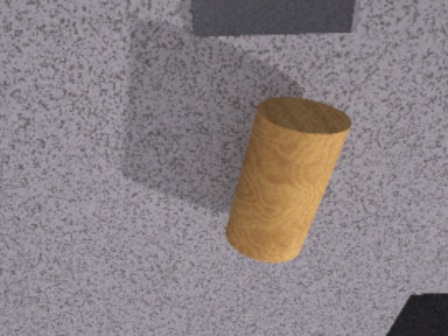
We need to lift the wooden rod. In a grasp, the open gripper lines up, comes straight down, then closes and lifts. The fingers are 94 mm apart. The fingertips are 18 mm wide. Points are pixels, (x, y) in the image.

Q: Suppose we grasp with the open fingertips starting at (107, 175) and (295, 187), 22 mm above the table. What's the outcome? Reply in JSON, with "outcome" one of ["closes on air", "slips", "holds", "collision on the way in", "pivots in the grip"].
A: {"outcome": "collision on the way in"}
